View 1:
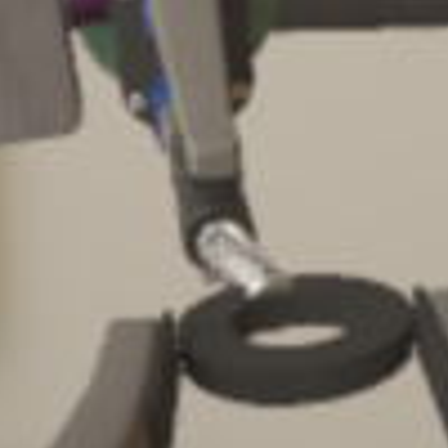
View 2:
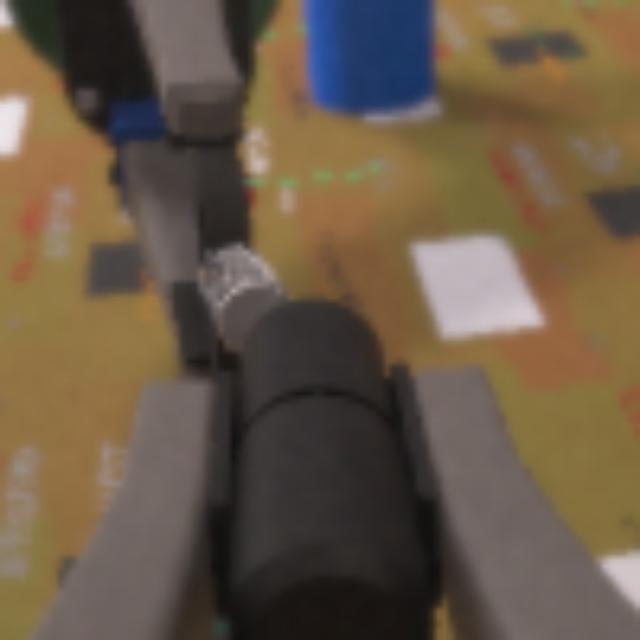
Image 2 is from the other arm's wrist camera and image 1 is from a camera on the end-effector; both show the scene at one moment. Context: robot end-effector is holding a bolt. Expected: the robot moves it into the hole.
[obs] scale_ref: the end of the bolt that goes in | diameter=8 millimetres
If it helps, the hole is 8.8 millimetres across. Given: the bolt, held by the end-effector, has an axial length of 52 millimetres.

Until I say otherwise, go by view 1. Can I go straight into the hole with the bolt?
Not yet. Swing the bolt's back end 10° left and 6° away from the camera, pivoting on its tip. Shift the bolt 5 mm away from the camera. Then guide it straight in.
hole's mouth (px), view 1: (219, 241)
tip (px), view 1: (222, 244)
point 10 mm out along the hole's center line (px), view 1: (225, 268)
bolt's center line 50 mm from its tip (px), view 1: (329, 375)
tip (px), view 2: (257, 320)
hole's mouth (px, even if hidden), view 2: (312, 362)
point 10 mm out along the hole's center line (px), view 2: (309, 324)
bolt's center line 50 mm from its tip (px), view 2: (217, 248)
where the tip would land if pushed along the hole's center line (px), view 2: (256, 364)
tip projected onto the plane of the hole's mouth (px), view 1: (216, 214)
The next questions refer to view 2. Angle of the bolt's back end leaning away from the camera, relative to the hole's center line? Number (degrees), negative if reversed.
+9
